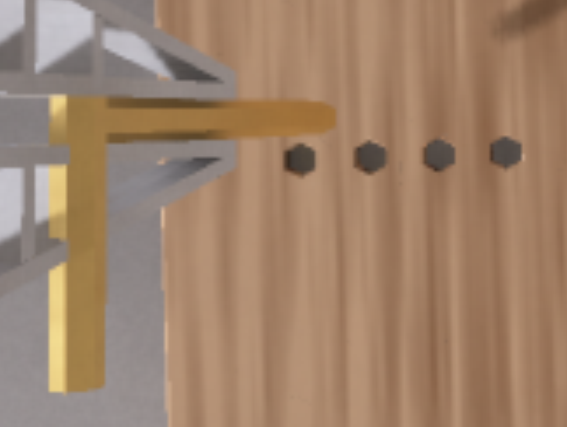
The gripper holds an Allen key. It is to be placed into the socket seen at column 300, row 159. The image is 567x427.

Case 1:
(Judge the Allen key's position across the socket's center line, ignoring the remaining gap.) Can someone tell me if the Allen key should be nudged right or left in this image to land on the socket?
It should be nudged left.
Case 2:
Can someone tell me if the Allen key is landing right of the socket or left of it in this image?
It's landing right of it.
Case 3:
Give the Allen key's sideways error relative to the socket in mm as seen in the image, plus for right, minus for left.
+4.4 mm
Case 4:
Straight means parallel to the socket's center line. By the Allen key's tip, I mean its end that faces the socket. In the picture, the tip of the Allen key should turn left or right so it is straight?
left
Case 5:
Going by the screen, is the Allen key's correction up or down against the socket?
The correction is down on the screen.
